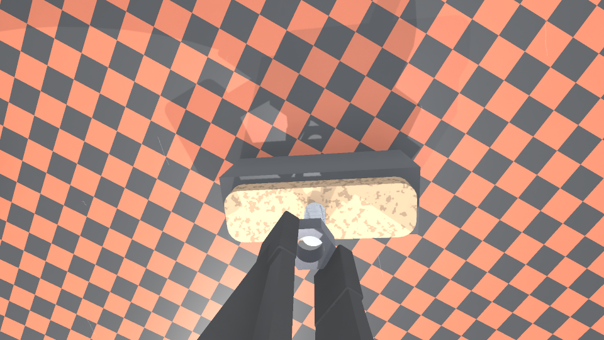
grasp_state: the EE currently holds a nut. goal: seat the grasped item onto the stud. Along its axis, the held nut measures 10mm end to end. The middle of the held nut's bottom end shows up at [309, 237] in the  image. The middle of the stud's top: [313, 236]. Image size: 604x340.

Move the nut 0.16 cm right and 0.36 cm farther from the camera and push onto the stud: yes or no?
Yes. It's already straight, so go ahead.
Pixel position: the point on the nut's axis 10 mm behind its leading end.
[309, 249]
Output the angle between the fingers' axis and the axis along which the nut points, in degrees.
0 degrees
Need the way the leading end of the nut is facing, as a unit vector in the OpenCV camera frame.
[0.03, -0.27, 0.96]
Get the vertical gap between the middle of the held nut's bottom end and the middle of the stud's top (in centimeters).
0.87 cm
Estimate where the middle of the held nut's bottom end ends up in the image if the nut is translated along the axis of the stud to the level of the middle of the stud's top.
[310, 229]
